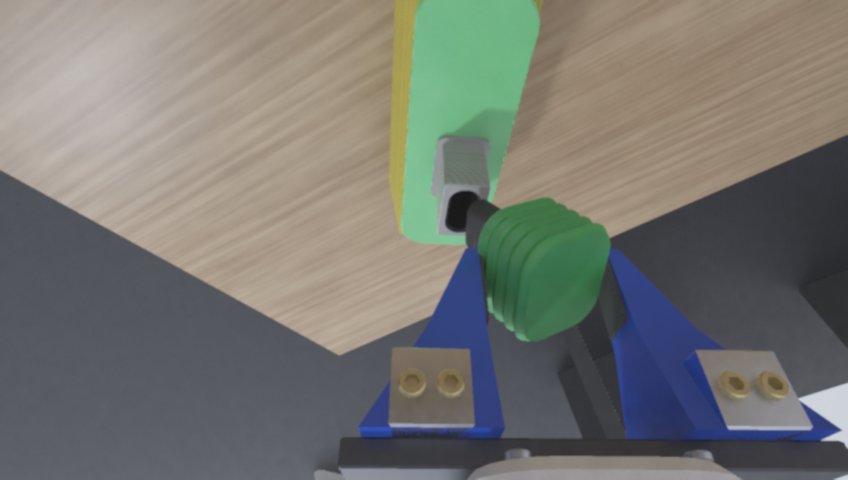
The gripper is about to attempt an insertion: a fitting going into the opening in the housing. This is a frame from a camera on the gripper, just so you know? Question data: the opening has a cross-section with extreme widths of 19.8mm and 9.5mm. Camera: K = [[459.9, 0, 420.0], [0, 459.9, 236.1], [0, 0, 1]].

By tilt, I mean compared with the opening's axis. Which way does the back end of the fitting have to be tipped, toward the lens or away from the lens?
Away from the lens
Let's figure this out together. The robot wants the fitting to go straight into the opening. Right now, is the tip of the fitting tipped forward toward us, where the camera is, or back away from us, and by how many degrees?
Back away from us, 14 degrees.
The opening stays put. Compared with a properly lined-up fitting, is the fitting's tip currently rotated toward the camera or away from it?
The tip is rotated 14° away from the camera.
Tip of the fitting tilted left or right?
Left
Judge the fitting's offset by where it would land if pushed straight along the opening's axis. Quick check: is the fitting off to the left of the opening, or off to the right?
It's off to the right.
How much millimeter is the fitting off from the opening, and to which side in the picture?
5 mm to the right
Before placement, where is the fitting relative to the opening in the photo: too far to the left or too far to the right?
It's too far to the right.
